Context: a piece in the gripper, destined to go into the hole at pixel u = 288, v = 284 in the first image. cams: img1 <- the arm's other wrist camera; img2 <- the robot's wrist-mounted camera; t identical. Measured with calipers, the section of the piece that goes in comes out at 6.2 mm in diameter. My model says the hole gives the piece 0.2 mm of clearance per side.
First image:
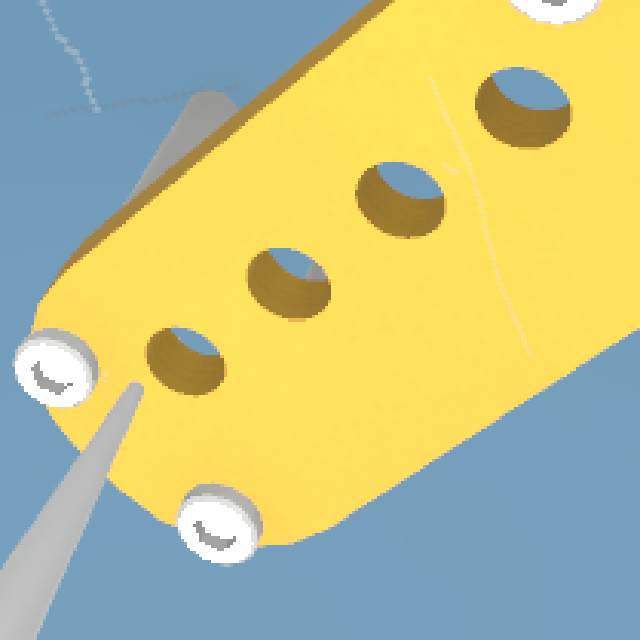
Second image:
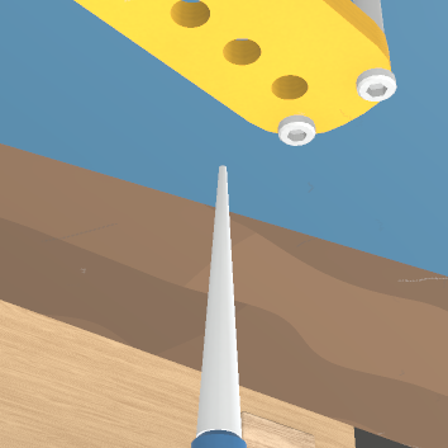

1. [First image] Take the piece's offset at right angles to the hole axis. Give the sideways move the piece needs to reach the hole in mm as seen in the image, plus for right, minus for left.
+6.1 mm
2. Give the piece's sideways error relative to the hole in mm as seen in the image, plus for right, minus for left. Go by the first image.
-6.1 mm
